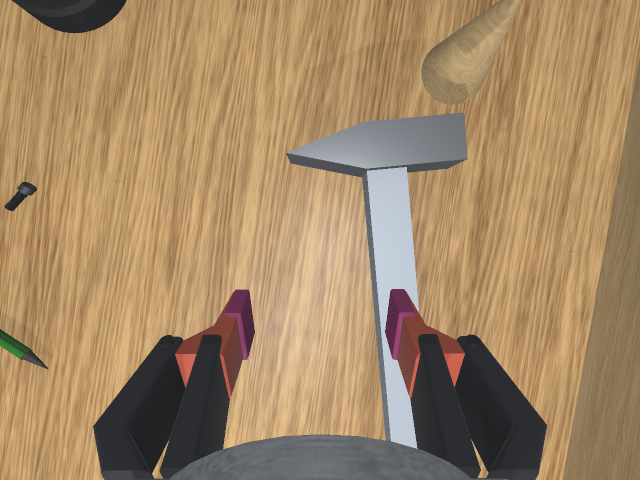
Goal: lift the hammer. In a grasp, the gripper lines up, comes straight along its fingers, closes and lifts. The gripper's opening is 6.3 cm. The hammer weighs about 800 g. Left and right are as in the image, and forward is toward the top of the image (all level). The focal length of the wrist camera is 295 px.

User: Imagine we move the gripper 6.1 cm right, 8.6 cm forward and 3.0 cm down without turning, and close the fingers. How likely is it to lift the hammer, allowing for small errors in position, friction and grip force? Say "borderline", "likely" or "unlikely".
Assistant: unlikely
